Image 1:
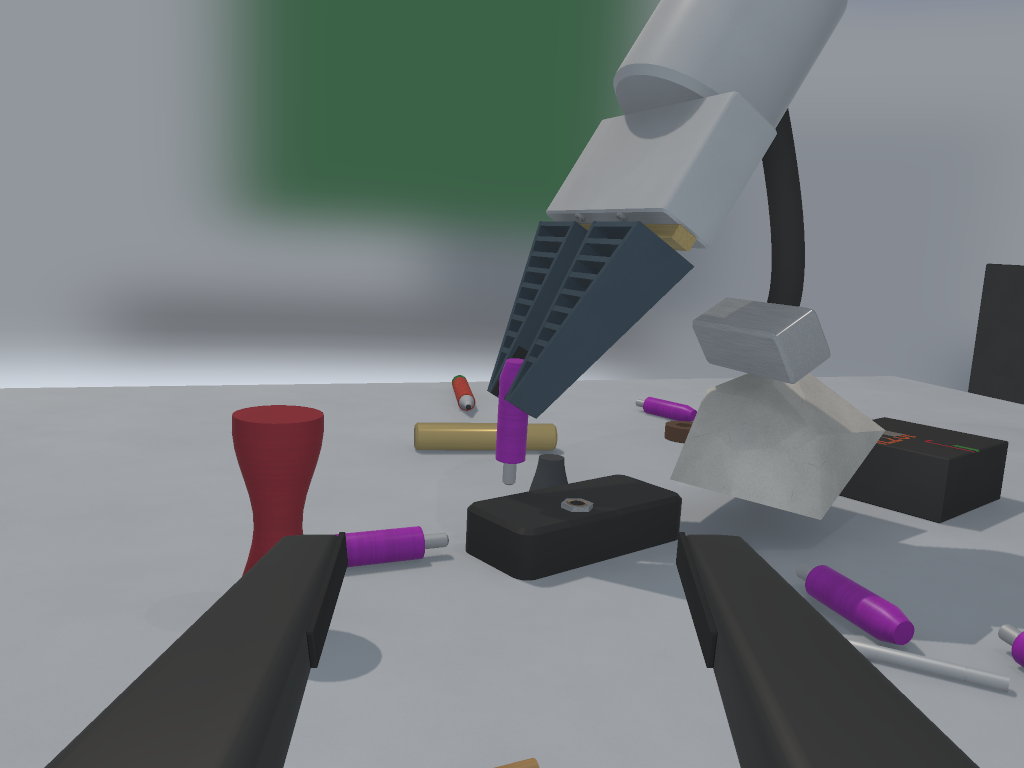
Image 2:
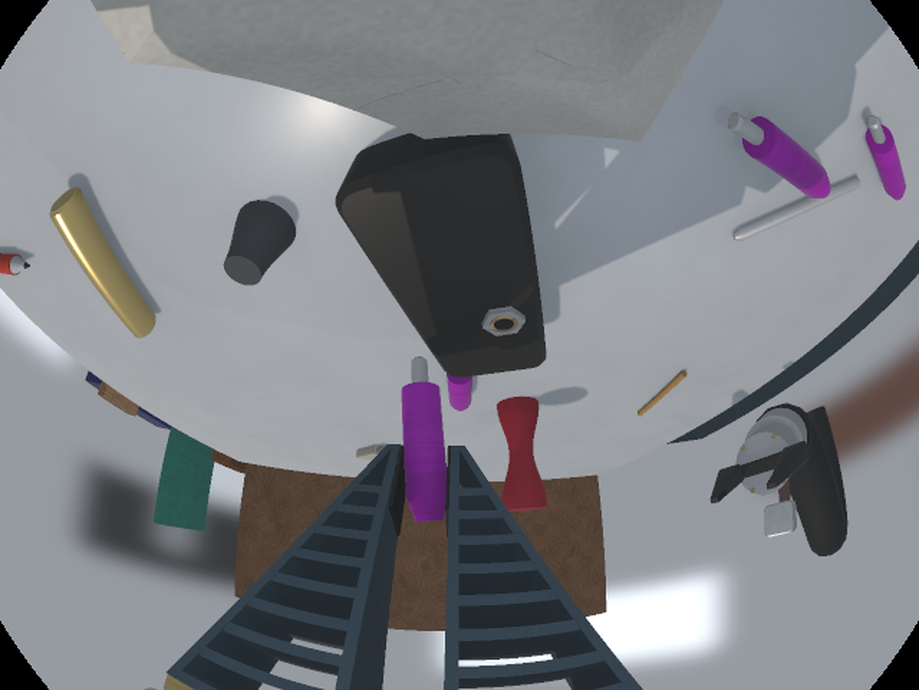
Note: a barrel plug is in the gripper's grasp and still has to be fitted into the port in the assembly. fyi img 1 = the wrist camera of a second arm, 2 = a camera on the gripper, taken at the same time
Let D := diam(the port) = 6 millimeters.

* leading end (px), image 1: [508, 483]
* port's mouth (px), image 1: [577, 503]
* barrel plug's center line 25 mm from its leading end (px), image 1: [512, 426]
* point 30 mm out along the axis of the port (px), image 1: [582, 428]
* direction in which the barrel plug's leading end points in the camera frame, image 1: [-0.06, 0.96, 0.27]
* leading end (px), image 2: [419, 359]
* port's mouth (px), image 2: [503, 324]
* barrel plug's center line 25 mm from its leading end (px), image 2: [423, 431]
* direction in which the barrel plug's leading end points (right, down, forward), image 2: [-0.10, -0.86, 0.49]
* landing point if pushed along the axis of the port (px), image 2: [419, 355]
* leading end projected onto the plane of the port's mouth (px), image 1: [508, 487]
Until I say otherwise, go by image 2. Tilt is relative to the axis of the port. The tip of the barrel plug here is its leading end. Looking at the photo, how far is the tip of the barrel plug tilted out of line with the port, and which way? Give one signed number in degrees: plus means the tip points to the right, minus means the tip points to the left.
-5°
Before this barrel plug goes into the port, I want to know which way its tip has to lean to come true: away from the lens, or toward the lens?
Away from the lens
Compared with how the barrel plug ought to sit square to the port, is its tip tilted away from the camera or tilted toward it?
Toward it
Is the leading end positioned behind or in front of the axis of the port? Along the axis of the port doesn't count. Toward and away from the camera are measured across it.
behind
